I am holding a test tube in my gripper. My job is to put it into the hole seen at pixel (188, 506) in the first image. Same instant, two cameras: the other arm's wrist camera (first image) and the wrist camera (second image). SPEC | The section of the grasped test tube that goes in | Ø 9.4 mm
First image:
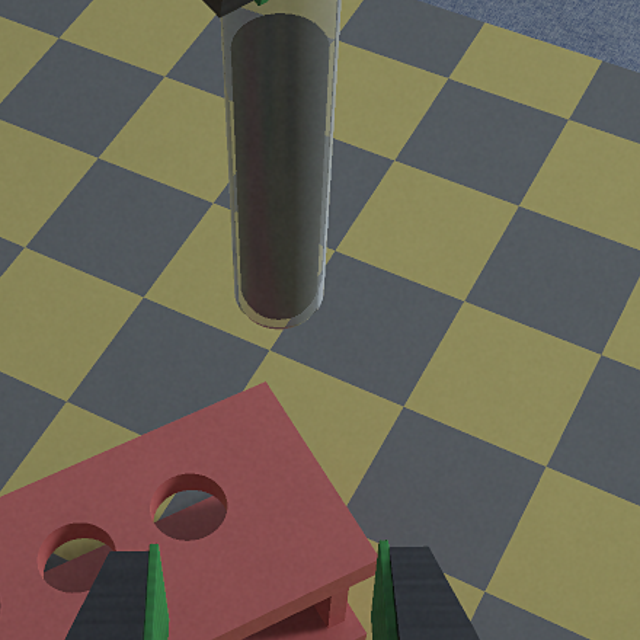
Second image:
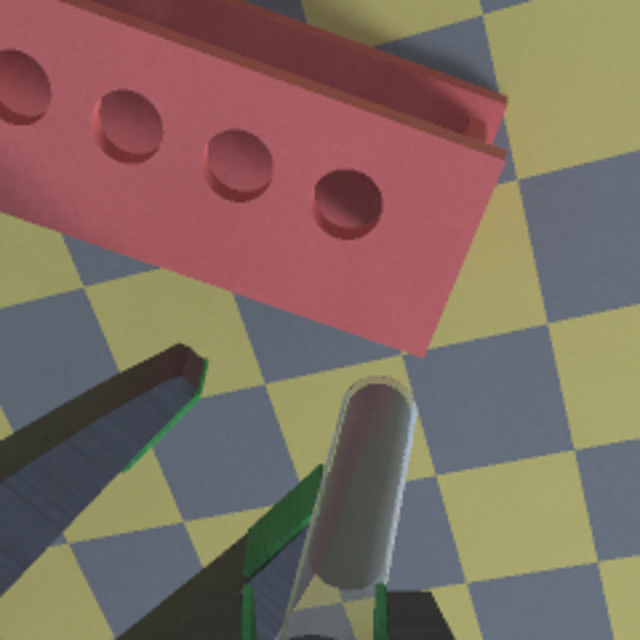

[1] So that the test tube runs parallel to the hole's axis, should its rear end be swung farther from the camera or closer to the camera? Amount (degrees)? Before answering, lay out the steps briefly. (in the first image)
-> If it were straight, the test tube would be seen about 40° from end-on
It's seen about 38° from end-on
Its rear end leans 40 - 38 = 2° closer to the camera, so its leading end points farther from the camera
Final answer: Farther, 2°
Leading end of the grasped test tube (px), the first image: (279, 296)
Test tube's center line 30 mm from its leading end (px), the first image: (280, 67)
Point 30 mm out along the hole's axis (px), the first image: (171, 379)
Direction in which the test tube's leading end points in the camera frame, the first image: [0.02, 0.44, 0.90]
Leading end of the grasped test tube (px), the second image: (380, 405)
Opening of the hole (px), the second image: (346, 204)
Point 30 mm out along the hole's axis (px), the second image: (321, 290)
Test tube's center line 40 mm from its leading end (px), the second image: (335, 608)
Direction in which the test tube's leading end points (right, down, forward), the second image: [0.17, -0.62, 0.76]
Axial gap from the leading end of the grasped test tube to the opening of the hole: 44.0 mm
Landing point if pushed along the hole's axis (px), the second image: (405, 262)
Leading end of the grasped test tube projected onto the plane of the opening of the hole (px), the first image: (278, 503)
